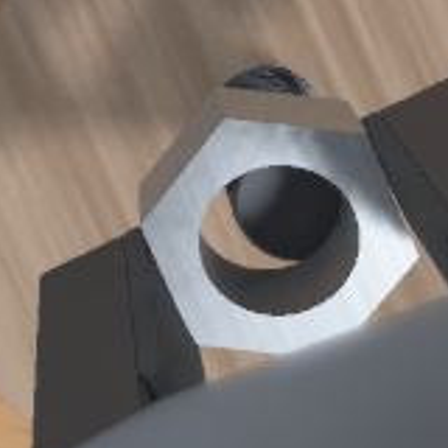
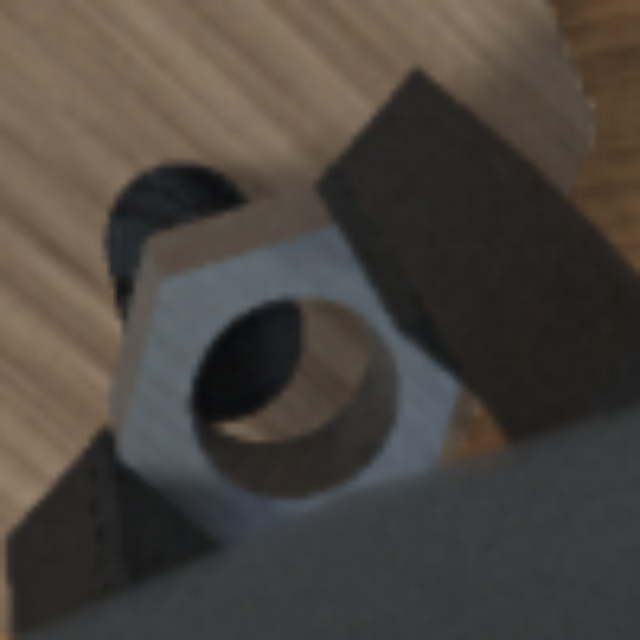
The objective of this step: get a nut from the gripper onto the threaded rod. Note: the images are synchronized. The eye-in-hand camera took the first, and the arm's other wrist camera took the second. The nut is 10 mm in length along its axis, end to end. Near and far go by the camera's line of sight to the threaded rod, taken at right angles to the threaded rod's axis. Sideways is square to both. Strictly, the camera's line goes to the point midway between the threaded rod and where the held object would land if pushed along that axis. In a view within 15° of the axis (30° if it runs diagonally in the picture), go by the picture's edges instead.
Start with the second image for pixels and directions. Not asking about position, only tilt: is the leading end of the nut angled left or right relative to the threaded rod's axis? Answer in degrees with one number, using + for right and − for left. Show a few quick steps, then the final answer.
Leading end at (271, 347)
10 mm back along its center line: (295, 398)
If it were straight, that would be at (293, 401)
The difference has a component of 3.0 px right
At about 16.78 px/mm, that's 3.0 / 16.78 = 0.2 mm
Its rear end leans asin(0.2 / 10) = 1° that way, so its leading end points left
Final answer: -1
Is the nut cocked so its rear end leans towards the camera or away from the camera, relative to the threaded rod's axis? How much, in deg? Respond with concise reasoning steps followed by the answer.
Leading end at (271, 347)
10 mm back along its center line: (295, 398)
If it were straight, that would be at (293, 401)
The difference has a component of 1.5 px towards the camera
At about 15.56 px/mm, that's 1.5 / 15.56 = 0.1 mm
Its rear end leans asin(0.1 / 10) = 1° that way, so its leading end points away from the camera
Final answer: Towards, 1°
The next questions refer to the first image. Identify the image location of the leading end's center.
(266, 199)
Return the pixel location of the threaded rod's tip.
(300, 201)
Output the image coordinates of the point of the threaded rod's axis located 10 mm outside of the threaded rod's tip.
(317, 240)
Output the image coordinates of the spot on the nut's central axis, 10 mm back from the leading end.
(278, 240)
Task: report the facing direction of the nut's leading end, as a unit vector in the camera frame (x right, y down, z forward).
[0.07, -0.24, 0.97]
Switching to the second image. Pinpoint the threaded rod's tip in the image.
(216, 343)
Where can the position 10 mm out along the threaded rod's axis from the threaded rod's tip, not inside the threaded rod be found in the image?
(233, 395)
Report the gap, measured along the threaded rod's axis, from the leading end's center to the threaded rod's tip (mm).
2.3 mm
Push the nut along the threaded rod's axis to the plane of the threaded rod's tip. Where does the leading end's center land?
(267, 336)
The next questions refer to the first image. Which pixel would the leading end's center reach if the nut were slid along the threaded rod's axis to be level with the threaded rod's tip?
(263, 191)
